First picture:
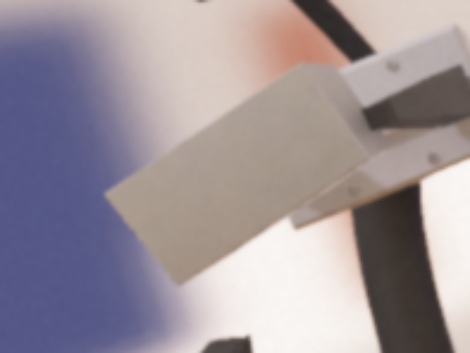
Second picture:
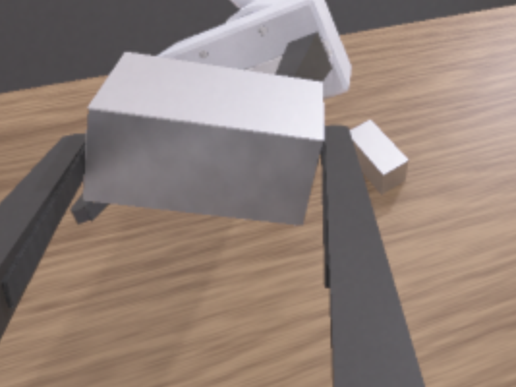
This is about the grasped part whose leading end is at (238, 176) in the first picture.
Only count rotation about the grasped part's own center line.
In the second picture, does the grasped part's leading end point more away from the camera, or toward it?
Away

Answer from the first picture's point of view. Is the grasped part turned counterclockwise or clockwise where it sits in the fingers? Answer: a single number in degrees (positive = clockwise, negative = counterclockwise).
-12
